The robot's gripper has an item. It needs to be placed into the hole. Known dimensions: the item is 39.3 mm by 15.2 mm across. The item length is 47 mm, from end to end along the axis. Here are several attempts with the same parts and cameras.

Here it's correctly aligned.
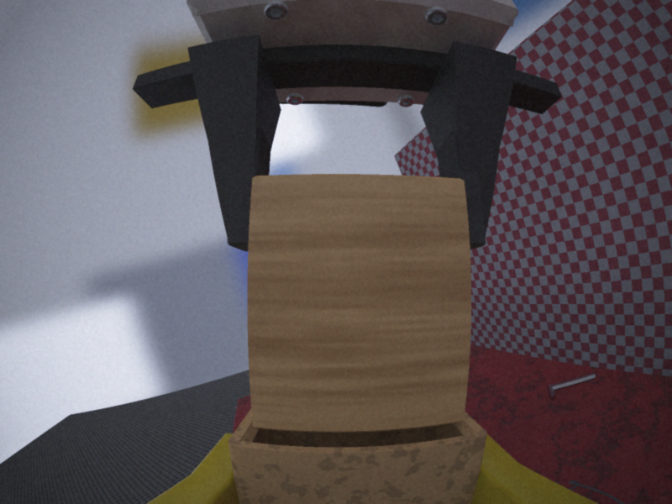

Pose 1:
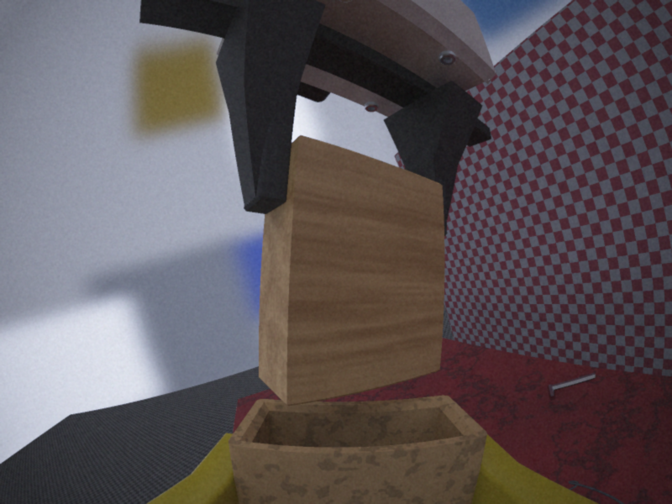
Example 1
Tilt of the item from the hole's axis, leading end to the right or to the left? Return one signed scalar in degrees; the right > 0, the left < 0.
-2
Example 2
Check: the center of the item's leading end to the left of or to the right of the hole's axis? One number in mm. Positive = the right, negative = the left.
-0.5
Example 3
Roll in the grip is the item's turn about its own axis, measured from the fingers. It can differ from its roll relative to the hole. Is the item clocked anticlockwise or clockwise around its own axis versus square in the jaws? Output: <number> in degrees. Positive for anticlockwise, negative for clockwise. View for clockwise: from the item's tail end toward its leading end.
0
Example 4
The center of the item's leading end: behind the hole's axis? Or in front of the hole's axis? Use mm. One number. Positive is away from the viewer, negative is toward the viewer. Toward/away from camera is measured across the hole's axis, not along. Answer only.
+6.2
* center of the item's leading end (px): (356, 379)

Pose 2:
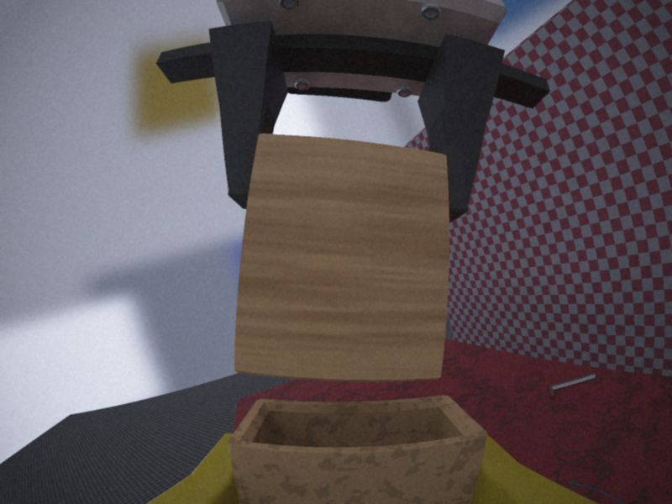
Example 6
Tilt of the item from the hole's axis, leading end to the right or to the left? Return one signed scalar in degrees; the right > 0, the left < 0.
-4
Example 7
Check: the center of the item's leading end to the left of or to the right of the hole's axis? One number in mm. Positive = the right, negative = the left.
-4.3
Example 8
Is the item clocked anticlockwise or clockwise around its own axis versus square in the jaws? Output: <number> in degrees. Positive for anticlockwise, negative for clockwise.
+5
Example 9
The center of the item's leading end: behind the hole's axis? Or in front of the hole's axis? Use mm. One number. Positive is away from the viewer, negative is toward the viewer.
+3.1
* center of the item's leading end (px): (337, 370)

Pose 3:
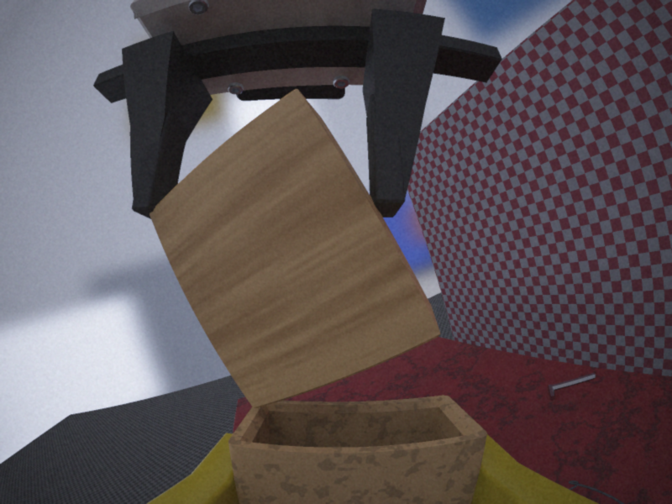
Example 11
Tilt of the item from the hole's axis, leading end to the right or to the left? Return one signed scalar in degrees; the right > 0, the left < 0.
+29
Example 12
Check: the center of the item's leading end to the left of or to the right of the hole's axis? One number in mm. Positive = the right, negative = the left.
-2.9
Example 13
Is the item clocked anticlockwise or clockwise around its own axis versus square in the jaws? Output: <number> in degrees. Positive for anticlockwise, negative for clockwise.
-15
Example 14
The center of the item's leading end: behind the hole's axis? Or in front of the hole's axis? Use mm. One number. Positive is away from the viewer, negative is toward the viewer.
+0.3
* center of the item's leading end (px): (344, 363)

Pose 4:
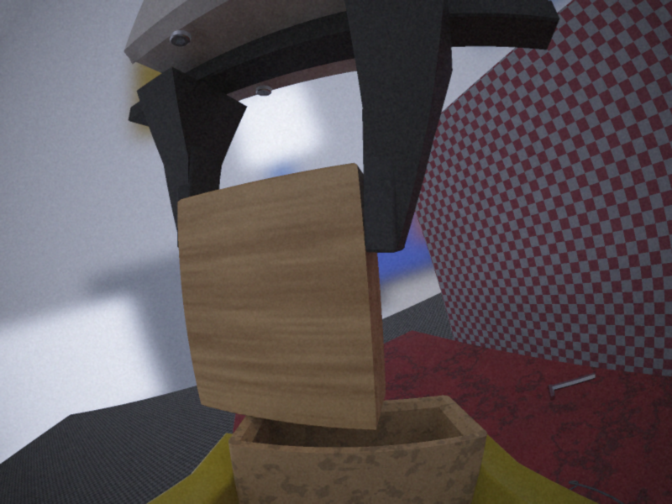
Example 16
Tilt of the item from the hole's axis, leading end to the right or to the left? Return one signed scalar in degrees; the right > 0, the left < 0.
+5
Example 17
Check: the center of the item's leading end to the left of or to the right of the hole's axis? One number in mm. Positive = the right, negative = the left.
-14.0
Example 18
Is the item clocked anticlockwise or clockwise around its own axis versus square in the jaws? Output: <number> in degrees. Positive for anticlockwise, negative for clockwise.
+6
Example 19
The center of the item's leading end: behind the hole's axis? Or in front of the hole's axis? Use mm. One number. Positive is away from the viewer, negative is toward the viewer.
+5.1
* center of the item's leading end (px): (291, 405)

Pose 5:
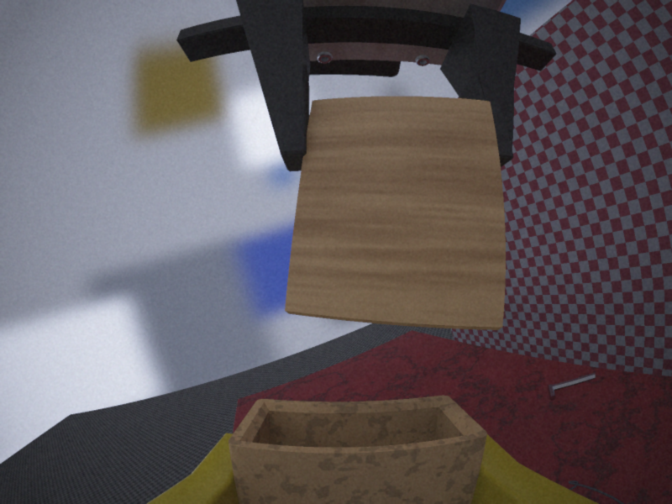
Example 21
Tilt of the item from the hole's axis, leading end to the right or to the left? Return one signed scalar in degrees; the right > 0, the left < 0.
-5
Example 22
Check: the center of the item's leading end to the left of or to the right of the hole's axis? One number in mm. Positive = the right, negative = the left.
+6.6
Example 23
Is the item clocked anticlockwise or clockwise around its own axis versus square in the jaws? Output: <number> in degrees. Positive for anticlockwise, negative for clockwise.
-13
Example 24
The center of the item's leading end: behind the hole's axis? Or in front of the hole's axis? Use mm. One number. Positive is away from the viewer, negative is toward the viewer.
+1.4
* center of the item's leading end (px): (393, 321)

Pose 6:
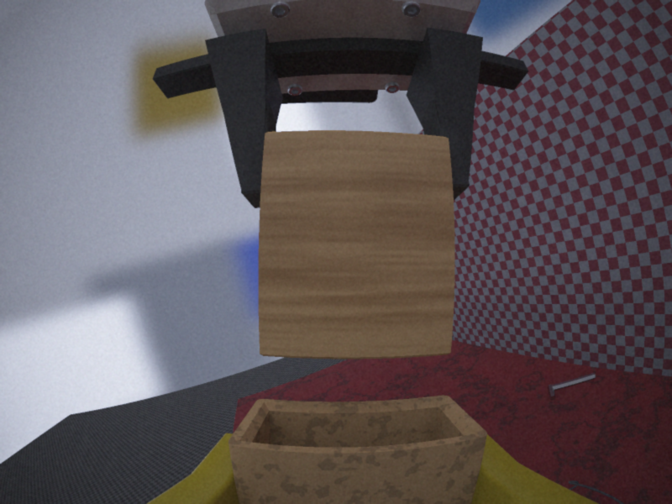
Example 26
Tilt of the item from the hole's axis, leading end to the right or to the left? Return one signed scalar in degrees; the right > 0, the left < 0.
-1
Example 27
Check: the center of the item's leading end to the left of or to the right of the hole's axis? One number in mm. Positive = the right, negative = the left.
-0.9
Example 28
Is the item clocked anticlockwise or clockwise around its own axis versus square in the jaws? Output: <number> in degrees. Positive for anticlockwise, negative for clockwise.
0
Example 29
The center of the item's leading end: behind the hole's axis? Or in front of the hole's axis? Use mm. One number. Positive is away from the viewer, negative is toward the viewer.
+8.5
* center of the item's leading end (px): (355, 348)
